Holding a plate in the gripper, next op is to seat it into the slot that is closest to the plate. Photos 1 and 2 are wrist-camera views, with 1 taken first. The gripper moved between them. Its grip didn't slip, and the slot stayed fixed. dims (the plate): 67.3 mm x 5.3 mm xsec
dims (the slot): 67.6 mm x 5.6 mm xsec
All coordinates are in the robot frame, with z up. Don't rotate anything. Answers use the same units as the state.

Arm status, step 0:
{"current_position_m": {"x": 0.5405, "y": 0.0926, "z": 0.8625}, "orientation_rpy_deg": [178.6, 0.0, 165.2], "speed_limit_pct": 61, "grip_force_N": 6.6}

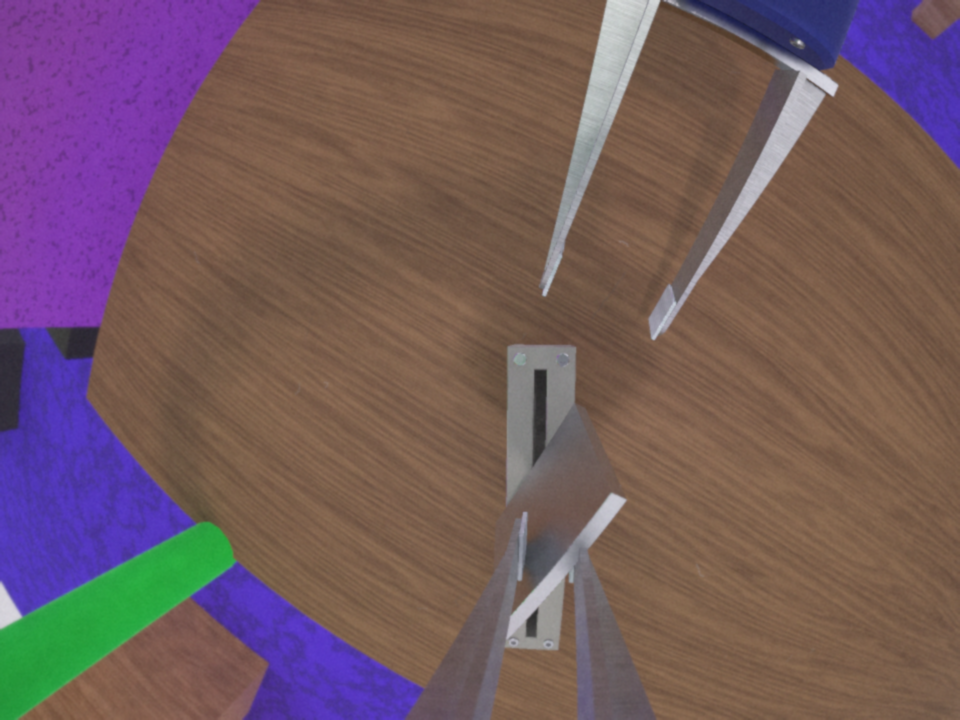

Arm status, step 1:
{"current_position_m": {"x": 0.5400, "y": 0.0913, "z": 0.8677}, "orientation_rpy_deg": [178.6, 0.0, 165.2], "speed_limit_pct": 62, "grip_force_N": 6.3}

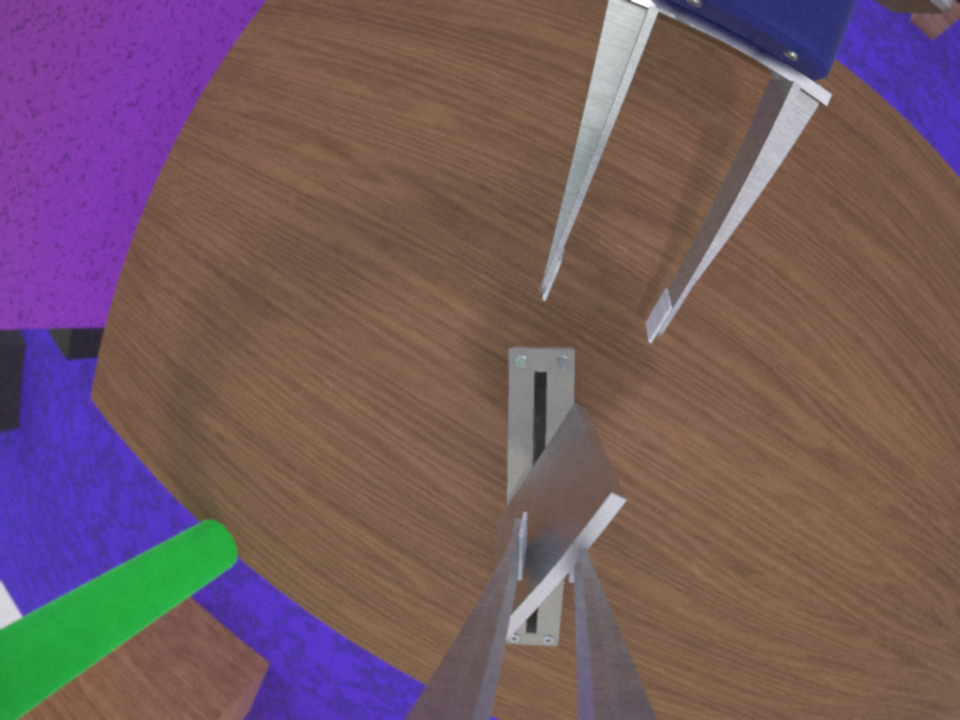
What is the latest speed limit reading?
62%
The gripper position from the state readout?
{"x": 0.5400, "y": 0.0913, "z": 0.8677}
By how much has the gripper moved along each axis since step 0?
{"x": -0.0005, "y": -0.0013, "z": 0.0052}
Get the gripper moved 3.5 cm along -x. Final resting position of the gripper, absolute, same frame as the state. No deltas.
{"x": 0.5050, "y": 0.0913, "z": 0.8677}
